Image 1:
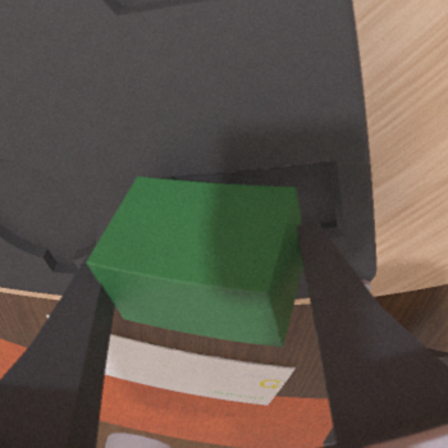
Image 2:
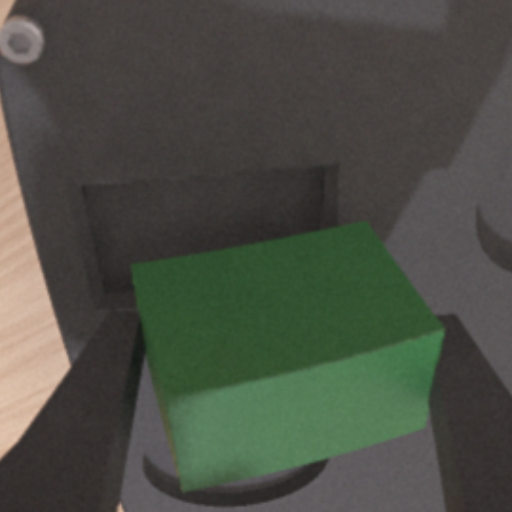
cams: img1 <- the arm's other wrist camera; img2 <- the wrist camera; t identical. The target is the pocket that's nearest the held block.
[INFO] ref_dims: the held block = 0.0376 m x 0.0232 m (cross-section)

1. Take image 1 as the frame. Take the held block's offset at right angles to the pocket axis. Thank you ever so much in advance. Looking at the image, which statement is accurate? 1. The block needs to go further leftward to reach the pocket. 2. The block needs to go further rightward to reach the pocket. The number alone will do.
2

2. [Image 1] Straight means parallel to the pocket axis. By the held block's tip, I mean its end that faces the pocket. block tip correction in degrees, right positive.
-9

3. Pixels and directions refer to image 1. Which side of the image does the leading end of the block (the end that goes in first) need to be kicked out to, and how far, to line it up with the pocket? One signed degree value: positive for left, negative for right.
9°

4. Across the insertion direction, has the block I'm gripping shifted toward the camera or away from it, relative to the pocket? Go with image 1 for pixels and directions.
It has shifted toward the camera.

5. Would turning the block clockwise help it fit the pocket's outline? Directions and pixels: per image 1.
No.

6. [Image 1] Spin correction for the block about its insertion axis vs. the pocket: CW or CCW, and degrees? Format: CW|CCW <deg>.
CCW 2

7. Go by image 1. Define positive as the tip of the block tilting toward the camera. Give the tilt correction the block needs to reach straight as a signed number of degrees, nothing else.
-4

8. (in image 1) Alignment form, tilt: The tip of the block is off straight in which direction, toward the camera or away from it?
The tip is off straight by 4° toward the camera.
